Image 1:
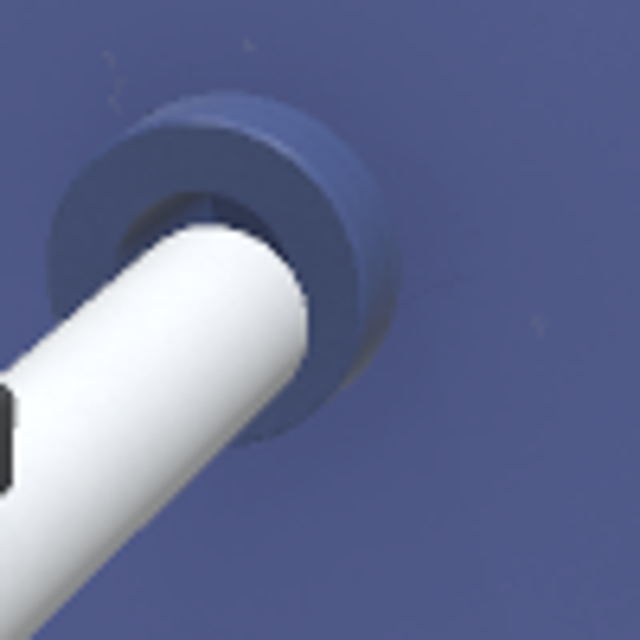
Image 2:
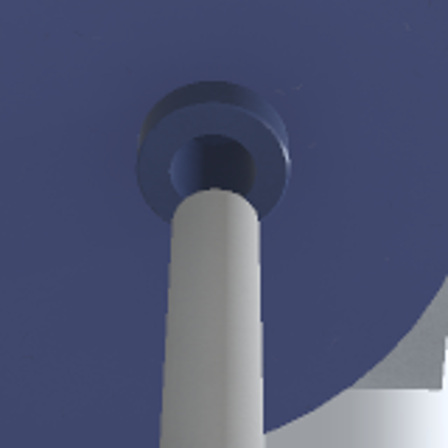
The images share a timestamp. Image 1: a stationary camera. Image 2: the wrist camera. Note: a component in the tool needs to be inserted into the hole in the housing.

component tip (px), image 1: [215, 319]
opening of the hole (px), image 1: [203, 283]
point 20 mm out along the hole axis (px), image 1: [97, 361]
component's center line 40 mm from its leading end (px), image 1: [19, 498]
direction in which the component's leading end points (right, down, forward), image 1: [0.33, -0.21, 0.92]
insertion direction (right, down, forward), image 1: [0.38, -0.20, 0.90]
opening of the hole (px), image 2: [212, 172]
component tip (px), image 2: [215, 225]
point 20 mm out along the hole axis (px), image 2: [211, 246]
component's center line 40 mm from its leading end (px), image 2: [212, 413]
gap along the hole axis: 8.5 mm
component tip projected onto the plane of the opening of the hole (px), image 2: [215, 195]
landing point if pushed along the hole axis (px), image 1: [258, 286]

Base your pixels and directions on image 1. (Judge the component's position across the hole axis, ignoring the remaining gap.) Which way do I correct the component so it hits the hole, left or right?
left

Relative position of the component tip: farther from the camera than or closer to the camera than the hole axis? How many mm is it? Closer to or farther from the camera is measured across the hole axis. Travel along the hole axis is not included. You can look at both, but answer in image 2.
farther, 3.8 mm

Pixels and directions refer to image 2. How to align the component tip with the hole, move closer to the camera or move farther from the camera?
closer
